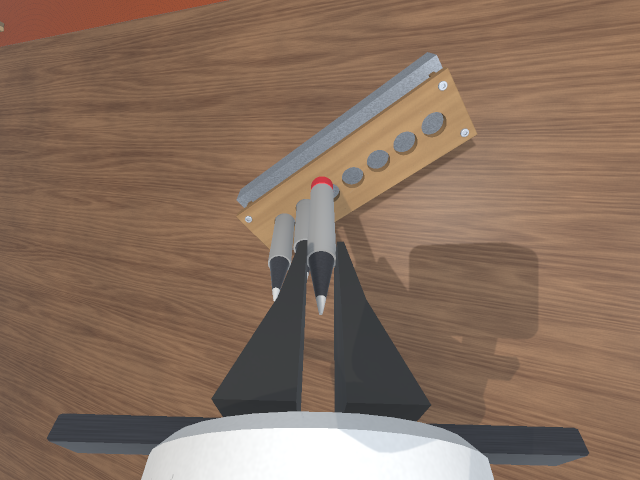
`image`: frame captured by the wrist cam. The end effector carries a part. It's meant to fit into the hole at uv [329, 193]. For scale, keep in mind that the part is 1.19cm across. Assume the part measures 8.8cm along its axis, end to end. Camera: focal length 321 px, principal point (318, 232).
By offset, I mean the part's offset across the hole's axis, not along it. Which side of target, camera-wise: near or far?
Near.

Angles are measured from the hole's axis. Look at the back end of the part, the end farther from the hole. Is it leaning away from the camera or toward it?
Away

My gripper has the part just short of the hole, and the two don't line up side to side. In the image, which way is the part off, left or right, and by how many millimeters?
Left, 4 mm

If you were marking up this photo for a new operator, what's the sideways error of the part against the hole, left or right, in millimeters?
Left, 4 mm

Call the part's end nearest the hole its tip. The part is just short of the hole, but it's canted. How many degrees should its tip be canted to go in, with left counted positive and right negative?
+2°
